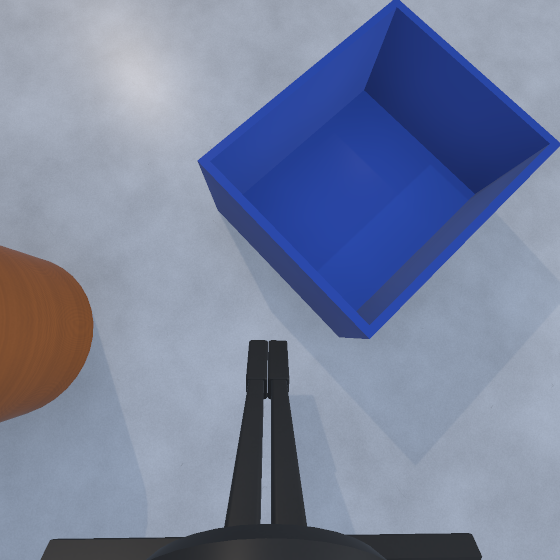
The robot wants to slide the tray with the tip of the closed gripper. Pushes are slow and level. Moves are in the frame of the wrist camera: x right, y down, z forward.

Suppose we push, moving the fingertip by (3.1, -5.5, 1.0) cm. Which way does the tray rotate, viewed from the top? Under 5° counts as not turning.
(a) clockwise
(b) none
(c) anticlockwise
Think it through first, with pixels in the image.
The push goes from (268, 350) to (326, 244).
In the image, it goes mostly up.
The center of mass is at (361, 187).
The push's line passes through the center of mass.
Pushing up, through the center of mass, slides it with almost no turn.
Answer: b

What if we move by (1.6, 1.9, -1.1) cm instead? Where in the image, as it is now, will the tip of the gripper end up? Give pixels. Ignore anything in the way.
(300, 394)
